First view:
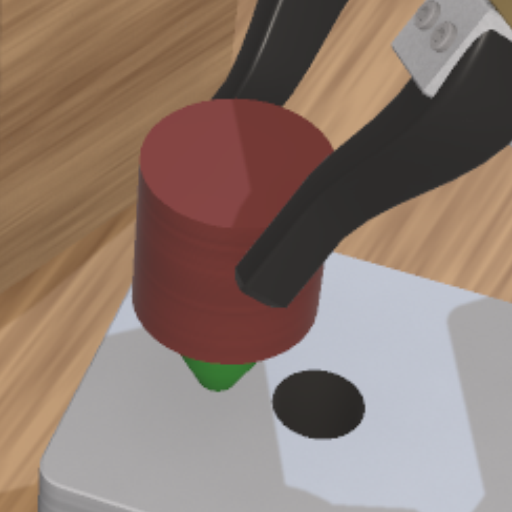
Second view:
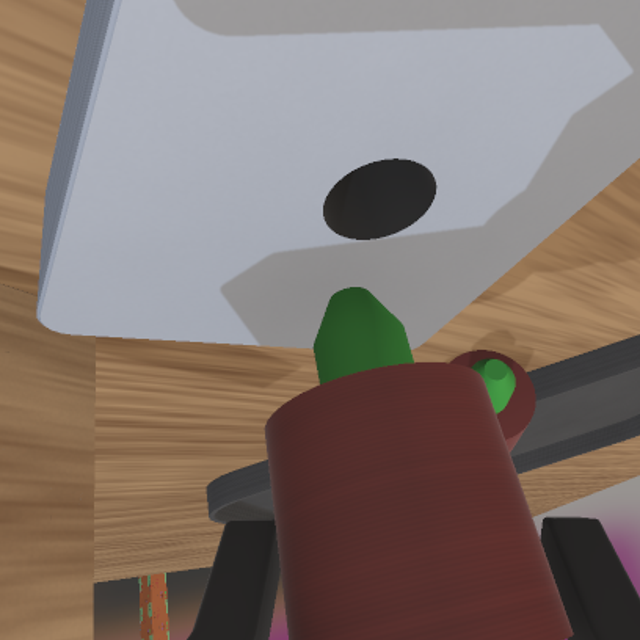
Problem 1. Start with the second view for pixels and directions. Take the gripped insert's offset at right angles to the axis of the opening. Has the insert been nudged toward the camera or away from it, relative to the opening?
Away from it
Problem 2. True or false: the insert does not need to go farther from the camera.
True
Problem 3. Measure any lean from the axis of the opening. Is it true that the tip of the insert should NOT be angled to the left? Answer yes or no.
no
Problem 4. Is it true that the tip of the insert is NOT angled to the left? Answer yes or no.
yes
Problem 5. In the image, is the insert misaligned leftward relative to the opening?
Yes
